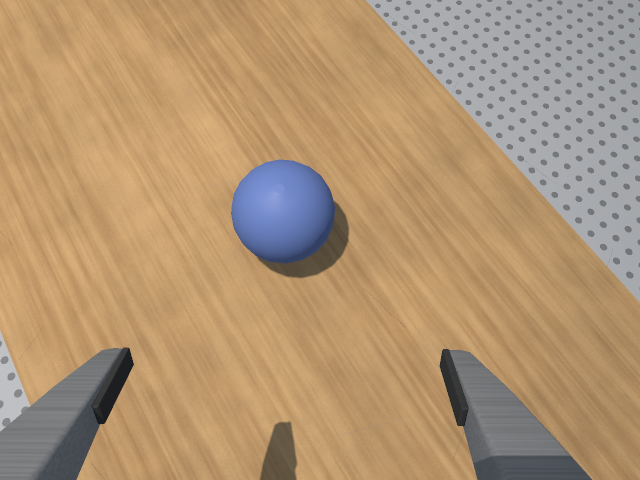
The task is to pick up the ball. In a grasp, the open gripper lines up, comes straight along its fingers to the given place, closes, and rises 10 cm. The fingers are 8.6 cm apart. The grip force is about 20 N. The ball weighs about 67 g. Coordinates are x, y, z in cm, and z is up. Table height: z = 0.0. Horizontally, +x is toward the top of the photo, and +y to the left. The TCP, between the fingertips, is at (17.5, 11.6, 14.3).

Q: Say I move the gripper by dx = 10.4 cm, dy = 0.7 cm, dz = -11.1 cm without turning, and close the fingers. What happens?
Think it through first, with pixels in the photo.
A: Open fingertips: (220, 195) and (366, 195)
Their height above the table: 3.1 cm
Way in: clear.
The fingers overlap it by 3.6 cm from their tips.
Width at the pads: 5.8 cm
Once gripped, the pads press on it about 10° from head-on.
Weight: about 67 g
Center of mass: (283, 211)
The pads can hold that.
Answer: It's held firmly, and lifts cleanly.

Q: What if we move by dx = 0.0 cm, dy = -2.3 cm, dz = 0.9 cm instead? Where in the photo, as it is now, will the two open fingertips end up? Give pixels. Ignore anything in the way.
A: (206, 351) and (537, 353)

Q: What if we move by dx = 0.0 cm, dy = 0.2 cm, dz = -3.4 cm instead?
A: (165, 366) and (411, 367)

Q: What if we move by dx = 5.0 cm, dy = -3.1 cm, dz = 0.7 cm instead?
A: (248, 182) and (532, 183)

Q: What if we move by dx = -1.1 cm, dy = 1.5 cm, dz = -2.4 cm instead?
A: (109, 399) and (378, 400)

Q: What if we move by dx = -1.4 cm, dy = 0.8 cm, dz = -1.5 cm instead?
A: (119, 410) and (406, 411)

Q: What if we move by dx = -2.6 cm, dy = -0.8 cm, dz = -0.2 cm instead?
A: (149, 458) and (477, 460)
